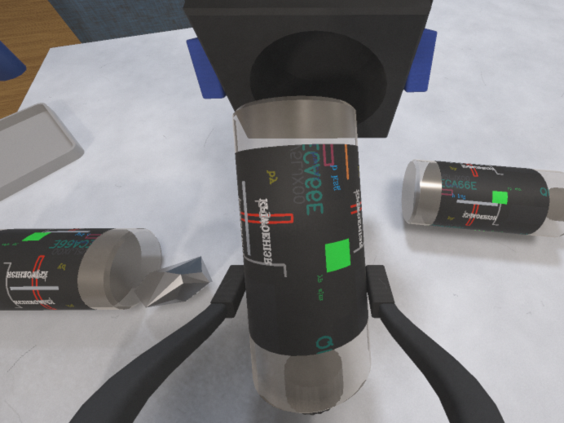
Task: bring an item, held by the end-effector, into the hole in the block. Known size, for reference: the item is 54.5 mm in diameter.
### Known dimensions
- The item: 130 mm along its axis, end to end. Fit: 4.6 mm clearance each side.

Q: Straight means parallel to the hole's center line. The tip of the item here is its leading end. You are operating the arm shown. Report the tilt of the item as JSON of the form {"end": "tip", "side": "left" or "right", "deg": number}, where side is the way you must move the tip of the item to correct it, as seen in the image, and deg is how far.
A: {"end": "tip", "side": "right", "deg": 6}

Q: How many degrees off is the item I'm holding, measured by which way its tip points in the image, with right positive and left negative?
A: -6°

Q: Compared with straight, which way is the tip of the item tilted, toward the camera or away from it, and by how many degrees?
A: Toward the camera, 27°
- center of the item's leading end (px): (295, 112)
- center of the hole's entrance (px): (319, 93)
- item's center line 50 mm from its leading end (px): (303, 221)
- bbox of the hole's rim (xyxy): [250, 31, 386, 132]
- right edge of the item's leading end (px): (350, 109)
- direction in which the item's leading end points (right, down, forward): [-0.07, -1.00, -0.04]
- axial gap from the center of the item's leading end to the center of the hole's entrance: 11.6 mm
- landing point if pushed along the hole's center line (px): (296, 92)
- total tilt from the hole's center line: 27 deg
